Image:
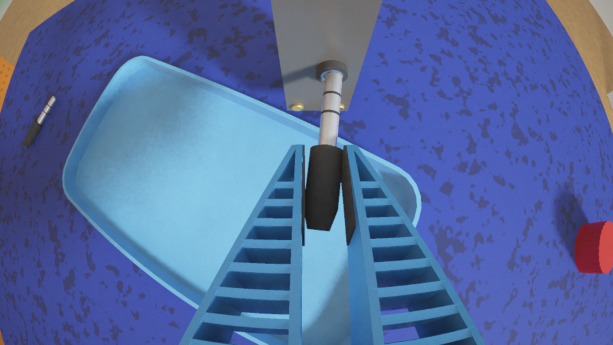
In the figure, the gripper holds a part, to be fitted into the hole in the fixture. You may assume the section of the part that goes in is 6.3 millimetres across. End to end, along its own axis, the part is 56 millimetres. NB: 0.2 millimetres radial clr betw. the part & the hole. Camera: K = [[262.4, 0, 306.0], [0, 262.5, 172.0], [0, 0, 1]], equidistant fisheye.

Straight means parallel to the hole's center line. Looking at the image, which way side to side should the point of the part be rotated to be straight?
Left

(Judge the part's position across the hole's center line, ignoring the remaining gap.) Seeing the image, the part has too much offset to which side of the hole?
The right

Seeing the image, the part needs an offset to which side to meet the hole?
The left

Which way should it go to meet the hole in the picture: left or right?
Left

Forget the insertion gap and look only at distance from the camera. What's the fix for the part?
Move it away from the camera.

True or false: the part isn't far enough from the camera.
True
